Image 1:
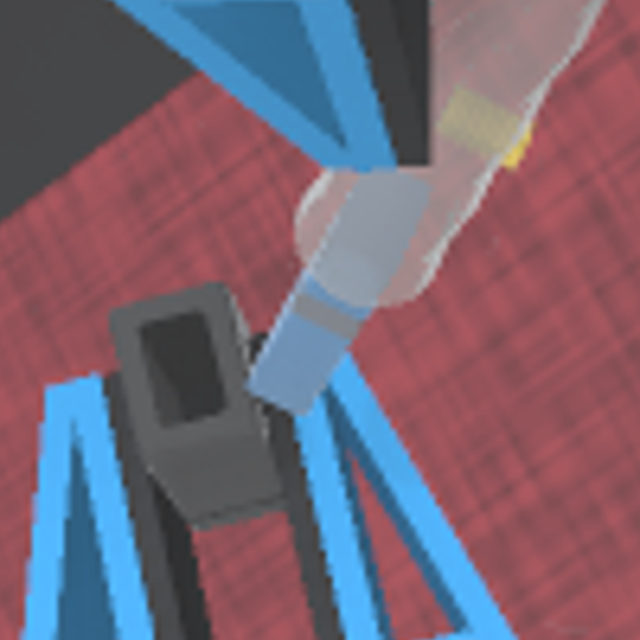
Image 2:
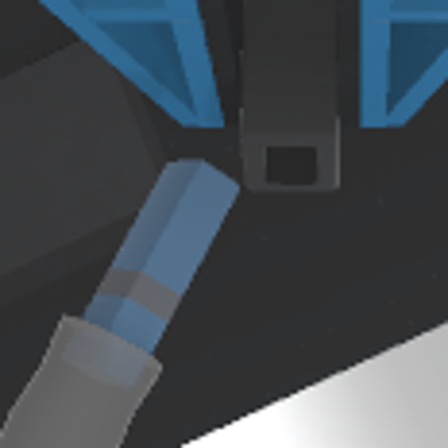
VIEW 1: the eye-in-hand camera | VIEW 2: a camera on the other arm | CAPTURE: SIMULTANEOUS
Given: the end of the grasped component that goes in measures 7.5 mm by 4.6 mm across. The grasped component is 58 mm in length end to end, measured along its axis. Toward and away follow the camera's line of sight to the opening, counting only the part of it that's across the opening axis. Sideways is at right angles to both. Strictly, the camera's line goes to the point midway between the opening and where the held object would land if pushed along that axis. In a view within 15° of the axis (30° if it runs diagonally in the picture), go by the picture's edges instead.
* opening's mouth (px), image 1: x=182, y=368
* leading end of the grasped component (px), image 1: x=292, y=364
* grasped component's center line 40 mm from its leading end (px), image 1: x=487, y=38
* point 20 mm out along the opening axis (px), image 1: x=129, y=281
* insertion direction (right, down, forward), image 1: [0.02, 0.27, 0.96]
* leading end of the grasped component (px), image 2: x=204, y=173
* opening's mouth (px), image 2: x=290, y=165
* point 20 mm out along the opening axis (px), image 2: x=286, y=374
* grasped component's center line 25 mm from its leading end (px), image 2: x=69, y=422
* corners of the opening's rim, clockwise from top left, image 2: x=261, y=146, x=316, y=146, x=318, y=184, x=265, y=184
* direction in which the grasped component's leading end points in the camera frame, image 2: [0.45, -0.86, 0.23]
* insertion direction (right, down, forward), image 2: [0.01, -0.92, 0.40]
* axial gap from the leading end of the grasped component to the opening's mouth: 2.0 mm
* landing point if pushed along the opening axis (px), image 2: x=205, y=153
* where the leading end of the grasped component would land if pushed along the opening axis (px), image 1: x=296, y=372

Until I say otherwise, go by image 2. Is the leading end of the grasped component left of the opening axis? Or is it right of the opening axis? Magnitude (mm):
left, 7.7 mm

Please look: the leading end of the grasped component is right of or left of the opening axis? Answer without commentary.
left

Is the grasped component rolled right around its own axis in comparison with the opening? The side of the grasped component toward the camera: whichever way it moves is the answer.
yes

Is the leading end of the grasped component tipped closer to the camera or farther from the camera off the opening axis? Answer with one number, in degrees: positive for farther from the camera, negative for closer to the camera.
-9.9

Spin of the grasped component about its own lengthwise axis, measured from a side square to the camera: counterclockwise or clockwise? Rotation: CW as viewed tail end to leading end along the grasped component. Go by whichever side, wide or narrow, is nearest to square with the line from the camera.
clockwise

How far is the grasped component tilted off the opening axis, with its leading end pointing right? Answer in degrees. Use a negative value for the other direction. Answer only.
+25.5

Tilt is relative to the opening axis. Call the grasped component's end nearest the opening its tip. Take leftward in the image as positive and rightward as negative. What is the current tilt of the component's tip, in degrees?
-25.5°

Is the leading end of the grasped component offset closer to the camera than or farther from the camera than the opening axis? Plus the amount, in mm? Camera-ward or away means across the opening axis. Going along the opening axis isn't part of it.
closer, 1.8 mm

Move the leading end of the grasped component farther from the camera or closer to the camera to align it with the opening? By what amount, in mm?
farther, 1.8 mm
